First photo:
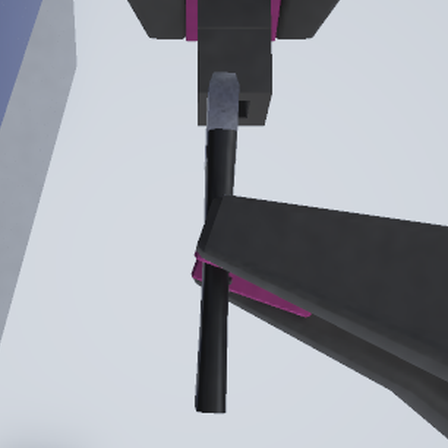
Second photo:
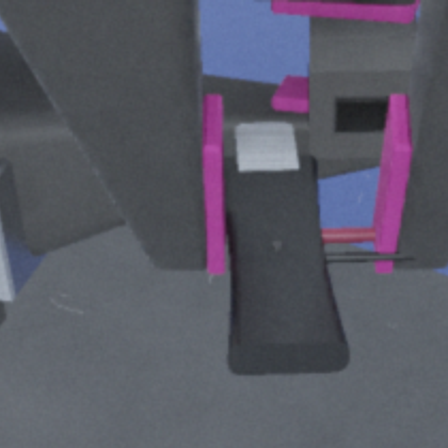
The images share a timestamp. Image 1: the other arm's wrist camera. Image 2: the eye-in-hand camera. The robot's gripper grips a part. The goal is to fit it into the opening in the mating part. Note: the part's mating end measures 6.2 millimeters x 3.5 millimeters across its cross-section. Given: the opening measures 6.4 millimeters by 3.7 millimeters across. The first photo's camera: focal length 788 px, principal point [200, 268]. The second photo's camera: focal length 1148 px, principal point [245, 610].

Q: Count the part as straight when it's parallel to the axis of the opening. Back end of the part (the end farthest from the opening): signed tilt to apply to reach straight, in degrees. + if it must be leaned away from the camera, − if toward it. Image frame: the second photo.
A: -3°
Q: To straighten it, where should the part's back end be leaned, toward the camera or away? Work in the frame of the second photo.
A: It should be leaned toward the camera.
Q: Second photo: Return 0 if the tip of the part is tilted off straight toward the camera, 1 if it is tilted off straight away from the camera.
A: 0
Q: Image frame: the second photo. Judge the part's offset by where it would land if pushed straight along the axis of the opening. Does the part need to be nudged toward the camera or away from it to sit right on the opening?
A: Toward it
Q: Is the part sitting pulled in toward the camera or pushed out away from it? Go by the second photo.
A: Pushed out away from the camera, 1.5 mm.
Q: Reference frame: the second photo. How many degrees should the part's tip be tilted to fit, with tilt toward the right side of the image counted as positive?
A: 5°
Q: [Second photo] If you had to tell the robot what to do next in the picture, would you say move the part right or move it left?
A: I'd say move it right.
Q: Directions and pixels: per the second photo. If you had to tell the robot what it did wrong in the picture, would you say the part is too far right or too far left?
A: I'd say it's too far left.
